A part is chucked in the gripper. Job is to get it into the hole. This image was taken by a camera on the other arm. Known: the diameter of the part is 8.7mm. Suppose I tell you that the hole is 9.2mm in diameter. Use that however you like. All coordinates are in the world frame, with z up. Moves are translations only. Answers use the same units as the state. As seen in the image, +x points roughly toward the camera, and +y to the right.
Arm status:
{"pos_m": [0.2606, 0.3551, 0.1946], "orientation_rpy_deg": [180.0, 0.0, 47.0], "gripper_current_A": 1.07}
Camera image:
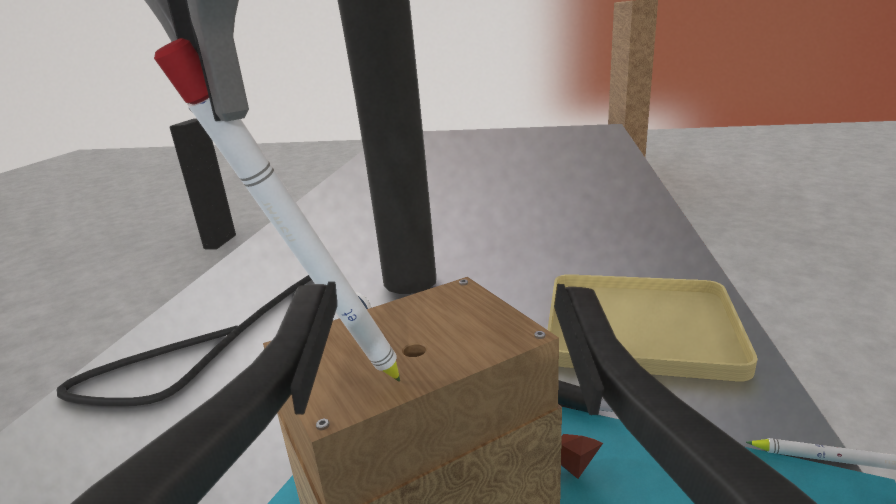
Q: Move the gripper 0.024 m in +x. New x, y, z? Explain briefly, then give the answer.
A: Now at [0.2606, 0.3551, 0.1946]
Move by [0.0240, 0.0000, 0.0000]
x: 0.2606 + 0.0240 = 0.2846
y: 0.3551 + 0.0000 = 0.3551
z: 0.1946 + 0.0000 = 0.1946
Final answer: [0.2846, 0.3551, 0.1946]
